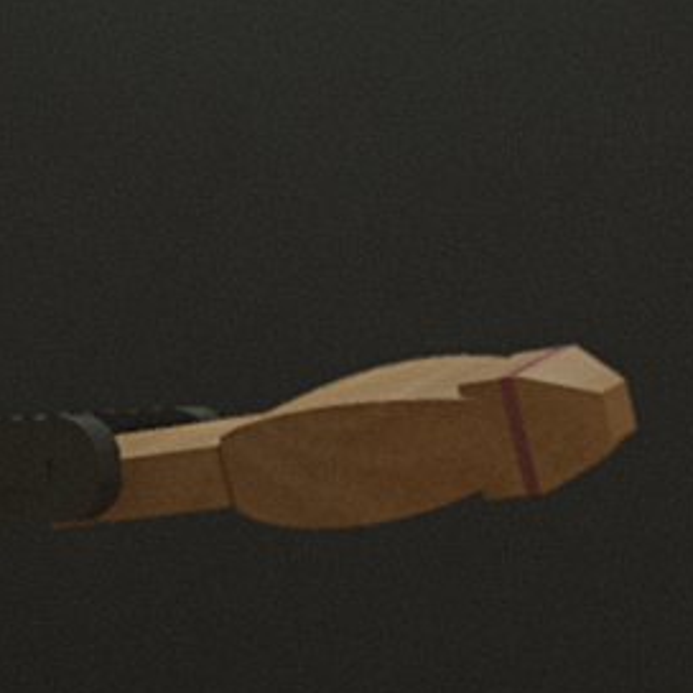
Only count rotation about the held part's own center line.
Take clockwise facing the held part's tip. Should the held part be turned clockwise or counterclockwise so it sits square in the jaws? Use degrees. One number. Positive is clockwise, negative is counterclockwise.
13
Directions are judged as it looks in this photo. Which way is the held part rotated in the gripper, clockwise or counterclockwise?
counterclockwise
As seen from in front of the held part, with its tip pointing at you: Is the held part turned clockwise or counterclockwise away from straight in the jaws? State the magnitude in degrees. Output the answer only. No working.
counterclockwise, 13 deg
